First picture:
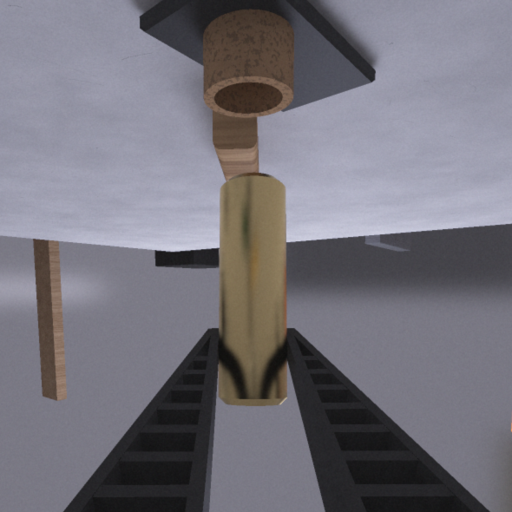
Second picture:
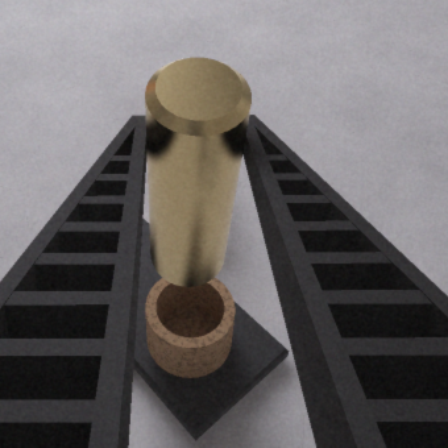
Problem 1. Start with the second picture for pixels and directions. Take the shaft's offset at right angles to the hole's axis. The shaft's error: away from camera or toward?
Toward the camera.
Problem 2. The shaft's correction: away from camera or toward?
Away from the camera.
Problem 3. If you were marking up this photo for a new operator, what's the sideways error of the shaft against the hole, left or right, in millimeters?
Left, 1 mm
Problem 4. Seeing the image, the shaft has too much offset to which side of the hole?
The left
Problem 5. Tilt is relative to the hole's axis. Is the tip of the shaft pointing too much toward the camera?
No
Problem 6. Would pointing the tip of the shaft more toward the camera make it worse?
No
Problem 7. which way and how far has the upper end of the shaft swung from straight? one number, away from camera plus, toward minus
-11°
